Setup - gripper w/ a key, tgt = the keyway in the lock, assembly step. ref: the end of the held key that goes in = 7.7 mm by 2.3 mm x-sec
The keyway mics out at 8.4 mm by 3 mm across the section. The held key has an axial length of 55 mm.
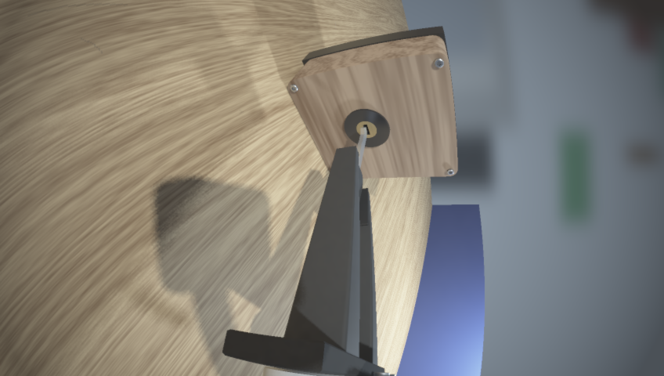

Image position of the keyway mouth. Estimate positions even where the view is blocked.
[366, 129]

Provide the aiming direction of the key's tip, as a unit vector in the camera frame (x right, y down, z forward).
[0.22, -0.86, 0.46]

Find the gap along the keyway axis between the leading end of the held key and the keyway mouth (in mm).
5 mm

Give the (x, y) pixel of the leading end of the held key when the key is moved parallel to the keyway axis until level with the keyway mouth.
[365, 124]

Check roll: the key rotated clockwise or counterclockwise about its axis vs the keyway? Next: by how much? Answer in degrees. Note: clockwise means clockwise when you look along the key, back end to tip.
clockwise, 5°

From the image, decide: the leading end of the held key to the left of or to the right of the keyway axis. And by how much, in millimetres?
left, 2 mm

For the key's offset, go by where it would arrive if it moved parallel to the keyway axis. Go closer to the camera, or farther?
Farther.

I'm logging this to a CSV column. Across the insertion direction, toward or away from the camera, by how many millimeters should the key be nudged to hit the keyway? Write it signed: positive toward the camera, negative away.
-4

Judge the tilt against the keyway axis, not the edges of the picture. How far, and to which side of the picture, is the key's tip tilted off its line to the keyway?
5° to the left

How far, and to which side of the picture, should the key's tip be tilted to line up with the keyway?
5° to the right

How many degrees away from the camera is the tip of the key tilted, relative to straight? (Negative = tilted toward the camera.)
-9°

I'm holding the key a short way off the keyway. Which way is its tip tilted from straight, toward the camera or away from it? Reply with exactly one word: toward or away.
toward
